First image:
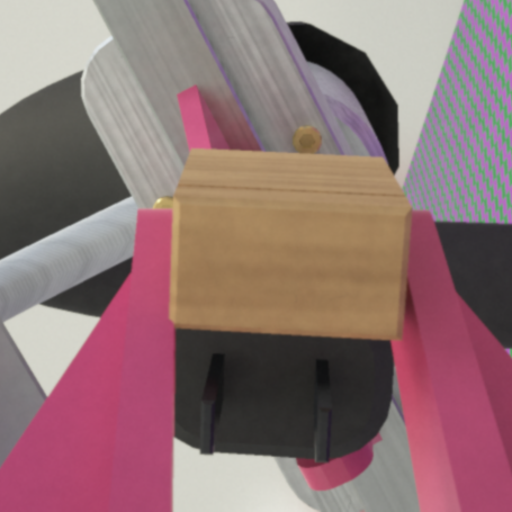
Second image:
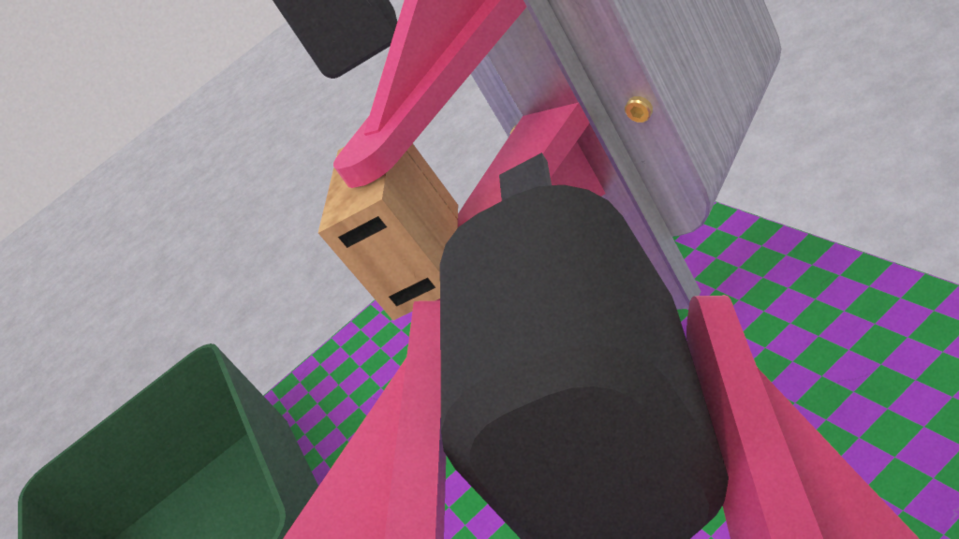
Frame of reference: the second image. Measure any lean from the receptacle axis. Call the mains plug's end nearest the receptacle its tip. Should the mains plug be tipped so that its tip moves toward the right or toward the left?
Its tip should move toward the right.
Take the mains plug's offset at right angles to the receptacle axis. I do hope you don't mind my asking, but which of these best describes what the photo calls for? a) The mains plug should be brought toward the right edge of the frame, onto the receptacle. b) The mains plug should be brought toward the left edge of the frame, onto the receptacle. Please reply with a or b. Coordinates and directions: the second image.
b
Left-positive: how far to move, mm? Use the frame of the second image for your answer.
21.7 mm
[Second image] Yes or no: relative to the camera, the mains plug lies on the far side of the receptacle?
No
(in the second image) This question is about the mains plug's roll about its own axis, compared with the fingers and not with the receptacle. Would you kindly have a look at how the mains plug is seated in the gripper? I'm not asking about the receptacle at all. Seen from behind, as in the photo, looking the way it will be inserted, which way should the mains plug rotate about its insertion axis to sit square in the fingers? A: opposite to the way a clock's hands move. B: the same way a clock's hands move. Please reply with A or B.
B
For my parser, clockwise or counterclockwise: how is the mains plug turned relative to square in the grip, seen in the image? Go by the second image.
counterclockwise
